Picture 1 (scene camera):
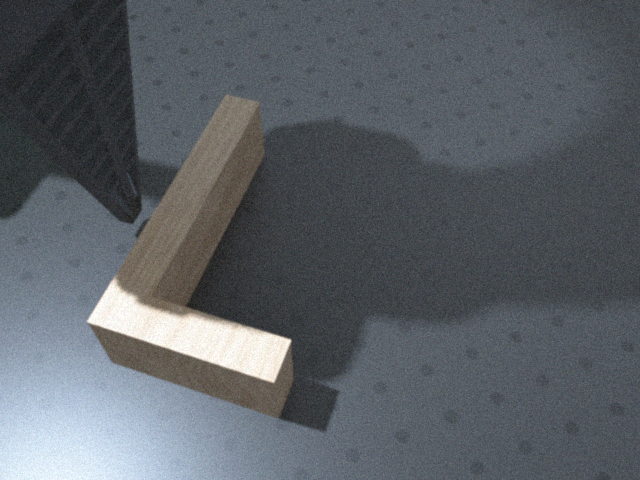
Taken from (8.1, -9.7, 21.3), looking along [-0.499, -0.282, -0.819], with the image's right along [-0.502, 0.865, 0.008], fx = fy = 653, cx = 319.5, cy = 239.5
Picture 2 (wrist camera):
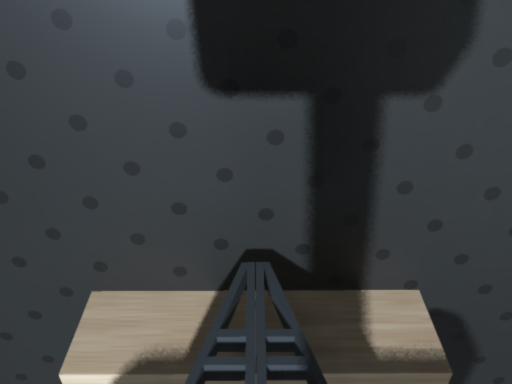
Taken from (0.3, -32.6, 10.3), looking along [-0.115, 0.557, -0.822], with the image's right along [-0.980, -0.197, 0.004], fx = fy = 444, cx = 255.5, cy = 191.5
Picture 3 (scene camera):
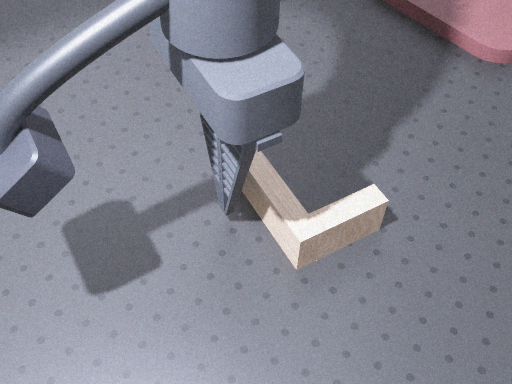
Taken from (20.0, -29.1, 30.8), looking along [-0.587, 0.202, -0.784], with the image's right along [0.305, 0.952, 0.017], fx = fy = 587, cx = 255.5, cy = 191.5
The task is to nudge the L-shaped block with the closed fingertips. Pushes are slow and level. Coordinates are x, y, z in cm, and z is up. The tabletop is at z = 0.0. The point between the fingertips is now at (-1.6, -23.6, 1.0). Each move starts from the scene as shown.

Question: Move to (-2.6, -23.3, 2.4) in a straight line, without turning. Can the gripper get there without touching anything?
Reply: Yes

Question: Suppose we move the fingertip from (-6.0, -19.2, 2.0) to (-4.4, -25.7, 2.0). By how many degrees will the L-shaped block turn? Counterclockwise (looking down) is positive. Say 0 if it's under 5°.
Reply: 38

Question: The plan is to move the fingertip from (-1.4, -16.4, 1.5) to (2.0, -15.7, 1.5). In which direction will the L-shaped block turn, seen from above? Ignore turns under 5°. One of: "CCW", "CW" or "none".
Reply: CW

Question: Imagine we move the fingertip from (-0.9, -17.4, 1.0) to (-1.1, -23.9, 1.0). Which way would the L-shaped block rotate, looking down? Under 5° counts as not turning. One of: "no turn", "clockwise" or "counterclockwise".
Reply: no turn

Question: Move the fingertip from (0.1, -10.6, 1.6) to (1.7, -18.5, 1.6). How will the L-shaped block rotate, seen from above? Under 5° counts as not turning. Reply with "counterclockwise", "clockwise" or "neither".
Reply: clockwise

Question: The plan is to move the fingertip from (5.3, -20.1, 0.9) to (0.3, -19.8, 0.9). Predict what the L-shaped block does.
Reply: It slides along with almost no turn.

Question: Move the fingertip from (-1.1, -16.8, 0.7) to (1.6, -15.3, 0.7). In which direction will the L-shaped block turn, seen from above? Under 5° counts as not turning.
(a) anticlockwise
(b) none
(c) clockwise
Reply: c

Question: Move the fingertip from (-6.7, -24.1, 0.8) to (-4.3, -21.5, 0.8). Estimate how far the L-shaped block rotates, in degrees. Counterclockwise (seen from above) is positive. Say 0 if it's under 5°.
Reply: -9

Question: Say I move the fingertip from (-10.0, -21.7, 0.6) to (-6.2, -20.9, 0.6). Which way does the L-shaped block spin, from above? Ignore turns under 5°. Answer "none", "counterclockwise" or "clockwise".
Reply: none

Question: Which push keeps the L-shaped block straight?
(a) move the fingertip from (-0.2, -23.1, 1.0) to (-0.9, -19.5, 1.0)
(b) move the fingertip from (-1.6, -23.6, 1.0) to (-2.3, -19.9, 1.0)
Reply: (a)

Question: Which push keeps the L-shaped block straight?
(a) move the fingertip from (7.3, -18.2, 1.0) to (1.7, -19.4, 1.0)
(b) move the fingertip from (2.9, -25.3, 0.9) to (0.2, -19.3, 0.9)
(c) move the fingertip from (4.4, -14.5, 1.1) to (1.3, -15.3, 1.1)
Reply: (a)

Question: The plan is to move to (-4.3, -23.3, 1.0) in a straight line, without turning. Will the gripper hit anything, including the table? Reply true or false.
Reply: false

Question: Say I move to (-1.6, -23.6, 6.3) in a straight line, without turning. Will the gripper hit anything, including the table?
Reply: No.
